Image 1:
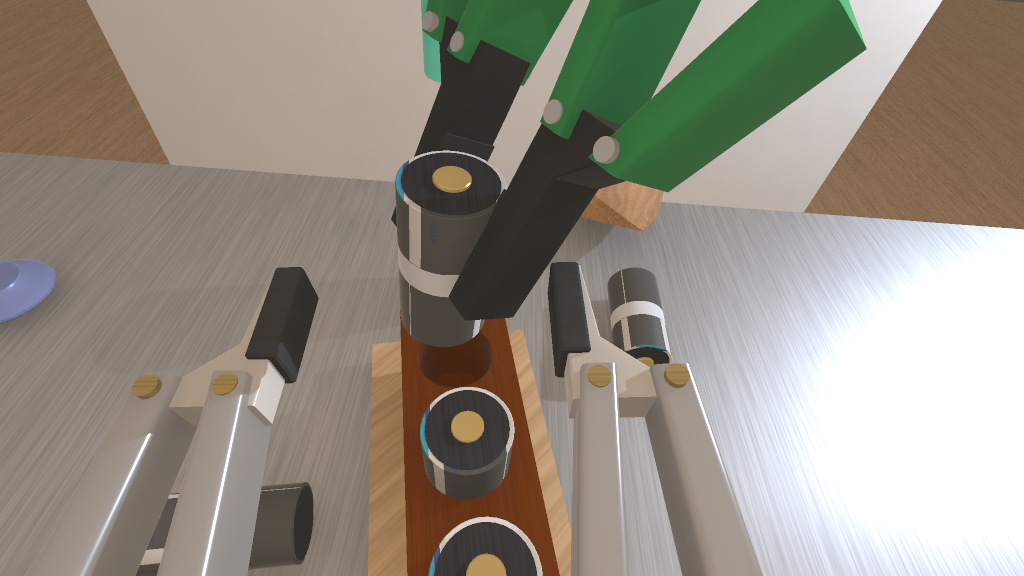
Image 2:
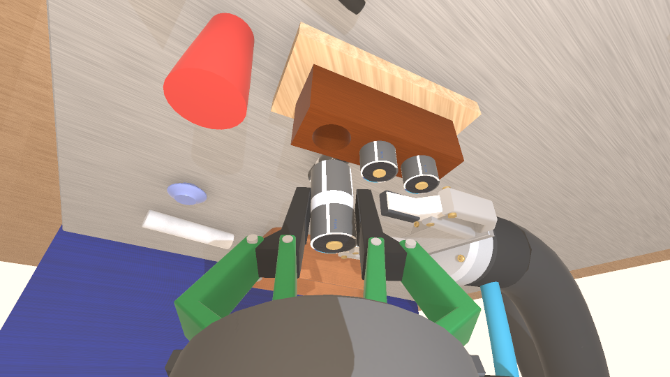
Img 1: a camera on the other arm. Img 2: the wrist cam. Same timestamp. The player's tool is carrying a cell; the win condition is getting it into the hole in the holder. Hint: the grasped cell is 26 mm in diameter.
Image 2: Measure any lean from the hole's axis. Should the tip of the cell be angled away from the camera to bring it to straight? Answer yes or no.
no
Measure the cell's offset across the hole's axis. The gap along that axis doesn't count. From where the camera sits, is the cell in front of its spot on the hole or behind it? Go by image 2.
behind
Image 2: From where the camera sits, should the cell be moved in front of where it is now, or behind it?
in front
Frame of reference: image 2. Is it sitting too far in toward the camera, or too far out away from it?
Too far out away from it
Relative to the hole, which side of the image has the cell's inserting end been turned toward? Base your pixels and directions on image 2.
Left
